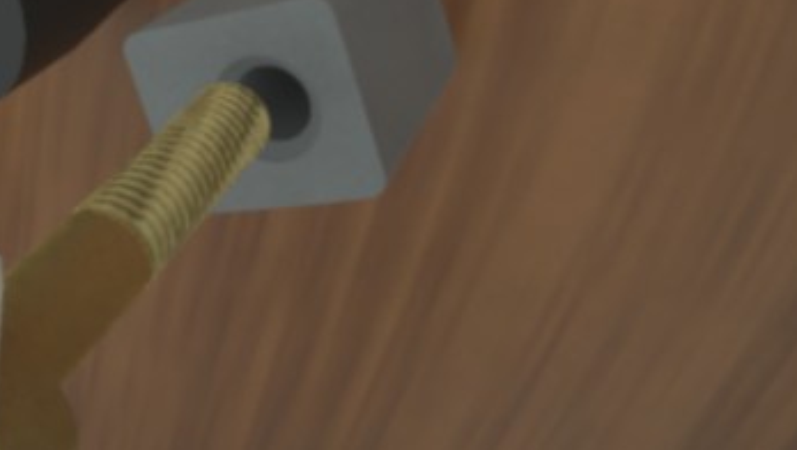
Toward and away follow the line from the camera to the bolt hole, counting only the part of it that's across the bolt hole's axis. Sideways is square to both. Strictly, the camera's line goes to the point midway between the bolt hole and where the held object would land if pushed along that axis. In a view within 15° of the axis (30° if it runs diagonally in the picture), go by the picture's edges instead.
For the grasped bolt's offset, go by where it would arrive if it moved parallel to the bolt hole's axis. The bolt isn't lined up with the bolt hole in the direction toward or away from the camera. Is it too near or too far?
Too far

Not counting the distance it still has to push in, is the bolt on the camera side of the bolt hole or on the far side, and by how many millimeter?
On the far side, 1.5 mm.

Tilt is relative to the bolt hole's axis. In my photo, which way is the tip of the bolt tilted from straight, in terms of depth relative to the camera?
Away from the camera

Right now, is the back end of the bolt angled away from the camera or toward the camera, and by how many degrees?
Toward the camera, 2 degrees

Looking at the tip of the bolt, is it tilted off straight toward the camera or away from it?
Away

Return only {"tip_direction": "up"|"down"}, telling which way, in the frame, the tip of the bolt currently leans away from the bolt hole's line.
{"tip_direction": "up"}

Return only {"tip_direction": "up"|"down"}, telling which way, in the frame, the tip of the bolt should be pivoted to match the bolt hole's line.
{"tip_direction": "down"}

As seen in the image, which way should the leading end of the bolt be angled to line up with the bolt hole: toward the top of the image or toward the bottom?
bottom

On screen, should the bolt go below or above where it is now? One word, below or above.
below

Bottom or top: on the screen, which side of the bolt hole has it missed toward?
top

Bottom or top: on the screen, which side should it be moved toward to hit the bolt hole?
bottom
